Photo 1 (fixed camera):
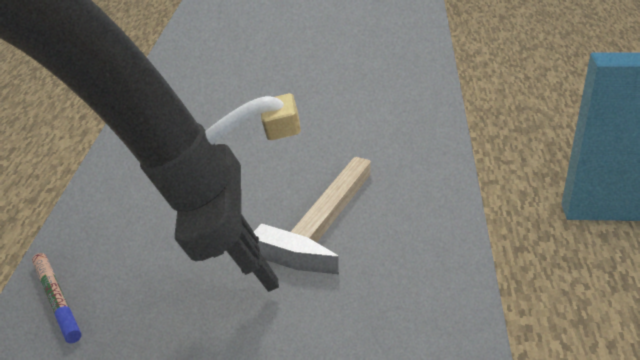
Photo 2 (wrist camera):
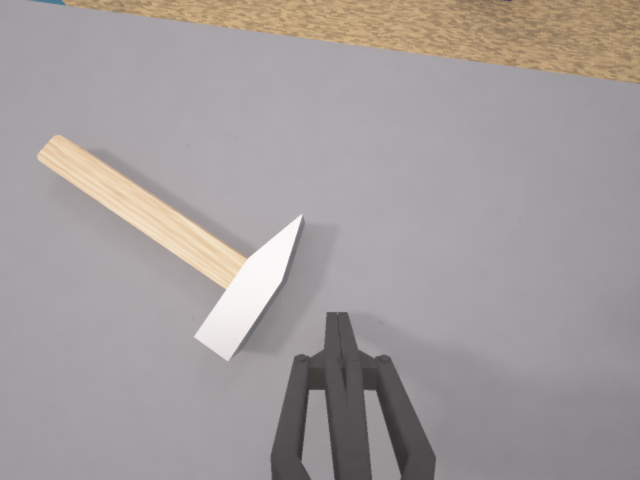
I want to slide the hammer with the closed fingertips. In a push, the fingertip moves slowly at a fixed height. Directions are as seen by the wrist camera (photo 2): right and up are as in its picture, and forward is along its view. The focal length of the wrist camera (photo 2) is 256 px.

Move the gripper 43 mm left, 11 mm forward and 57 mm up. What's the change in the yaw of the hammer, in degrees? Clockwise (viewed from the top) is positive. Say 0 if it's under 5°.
-23

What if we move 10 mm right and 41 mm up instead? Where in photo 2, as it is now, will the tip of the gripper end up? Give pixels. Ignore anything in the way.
(352, 260)
